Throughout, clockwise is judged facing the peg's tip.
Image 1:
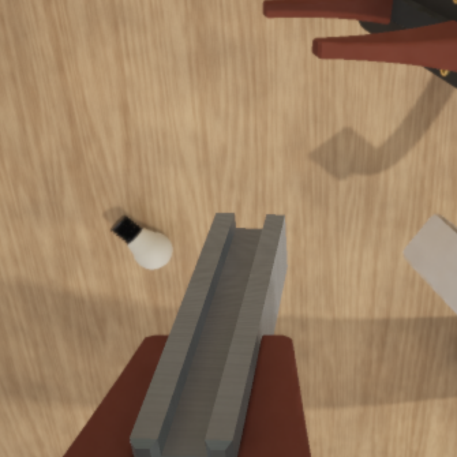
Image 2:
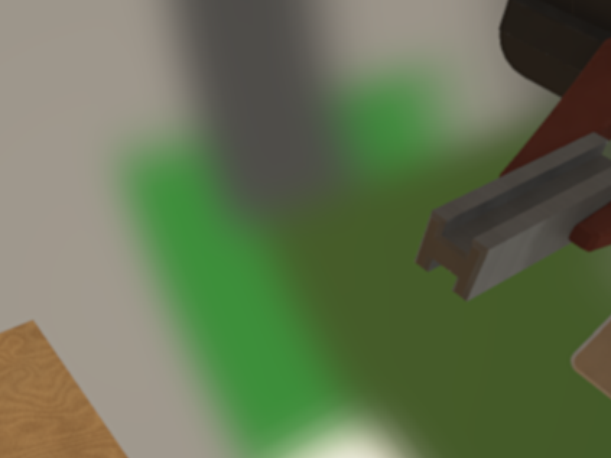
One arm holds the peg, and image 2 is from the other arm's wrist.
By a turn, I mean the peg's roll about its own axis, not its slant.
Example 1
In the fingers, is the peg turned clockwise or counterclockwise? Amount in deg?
3 degrees counterclockwise
